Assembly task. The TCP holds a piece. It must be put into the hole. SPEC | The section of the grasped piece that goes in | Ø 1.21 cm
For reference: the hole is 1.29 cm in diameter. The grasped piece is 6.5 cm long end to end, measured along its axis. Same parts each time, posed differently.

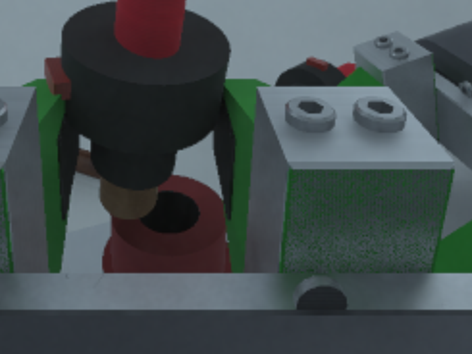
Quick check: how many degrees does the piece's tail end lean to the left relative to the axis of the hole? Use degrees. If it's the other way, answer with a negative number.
-6
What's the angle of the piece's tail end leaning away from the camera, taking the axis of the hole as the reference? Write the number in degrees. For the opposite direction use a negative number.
-6
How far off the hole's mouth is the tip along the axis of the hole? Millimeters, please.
3.3 mm

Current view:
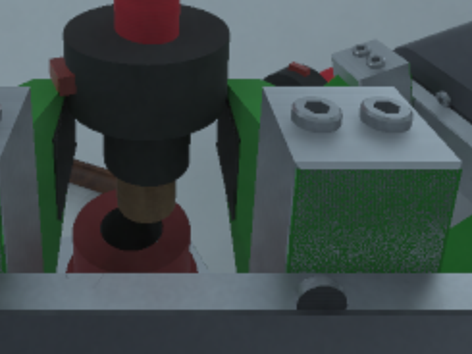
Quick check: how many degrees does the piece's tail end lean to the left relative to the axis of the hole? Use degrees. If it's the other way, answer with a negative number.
0
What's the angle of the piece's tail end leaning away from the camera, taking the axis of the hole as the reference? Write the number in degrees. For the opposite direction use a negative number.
1
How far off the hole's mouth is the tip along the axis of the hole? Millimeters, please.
5.9 mm

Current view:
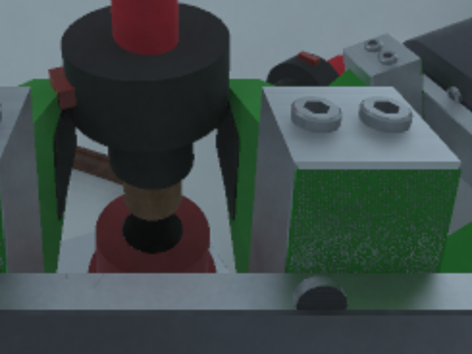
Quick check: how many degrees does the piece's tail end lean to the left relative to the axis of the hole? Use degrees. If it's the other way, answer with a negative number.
2
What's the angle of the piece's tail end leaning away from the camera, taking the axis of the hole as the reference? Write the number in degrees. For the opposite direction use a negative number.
-2
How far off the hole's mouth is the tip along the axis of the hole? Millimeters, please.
8.2 mm

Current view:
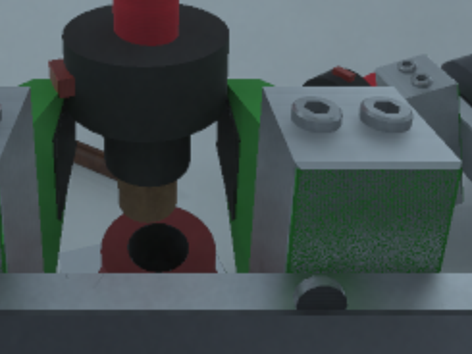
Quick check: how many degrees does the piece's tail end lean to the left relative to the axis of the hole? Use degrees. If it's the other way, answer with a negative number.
0
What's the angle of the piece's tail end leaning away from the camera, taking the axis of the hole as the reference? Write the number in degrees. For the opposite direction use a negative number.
3
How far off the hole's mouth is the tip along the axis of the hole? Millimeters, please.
11.9 mm

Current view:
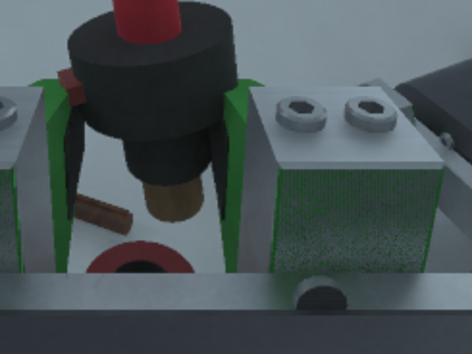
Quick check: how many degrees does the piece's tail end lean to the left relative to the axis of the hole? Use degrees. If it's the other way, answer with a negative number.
8
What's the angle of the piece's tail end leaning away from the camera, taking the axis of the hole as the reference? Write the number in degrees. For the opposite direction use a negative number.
0
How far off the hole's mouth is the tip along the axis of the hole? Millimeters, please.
18.7 mm

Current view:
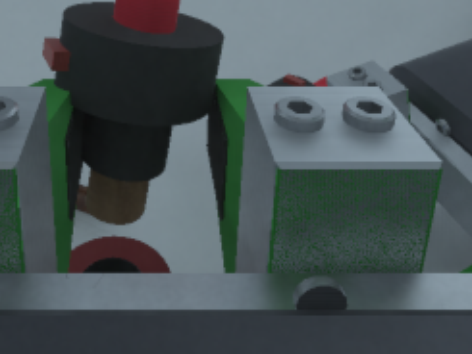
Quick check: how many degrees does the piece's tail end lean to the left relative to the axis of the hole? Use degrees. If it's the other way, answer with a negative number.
-9
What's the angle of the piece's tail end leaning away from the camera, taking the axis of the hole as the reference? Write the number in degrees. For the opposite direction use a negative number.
10
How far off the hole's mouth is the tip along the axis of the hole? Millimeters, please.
13.3 mm

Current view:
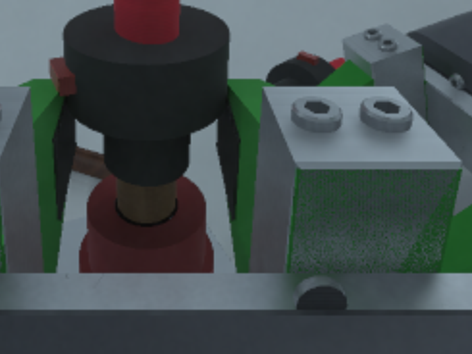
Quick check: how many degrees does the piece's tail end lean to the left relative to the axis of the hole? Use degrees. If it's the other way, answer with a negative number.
0
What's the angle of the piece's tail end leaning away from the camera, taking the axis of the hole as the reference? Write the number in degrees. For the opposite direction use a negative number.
0
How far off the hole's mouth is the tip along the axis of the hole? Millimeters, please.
0.1 mm

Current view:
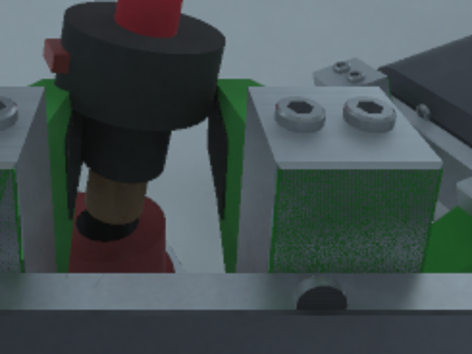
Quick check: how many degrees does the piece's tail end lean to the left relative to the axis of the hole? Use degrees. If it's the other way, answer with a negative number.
-10
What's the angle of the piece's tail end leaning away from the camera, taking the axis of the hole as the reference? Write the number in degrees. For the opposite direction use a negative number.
-1
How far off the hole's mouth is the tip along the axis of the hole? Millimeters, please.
5.5 mm
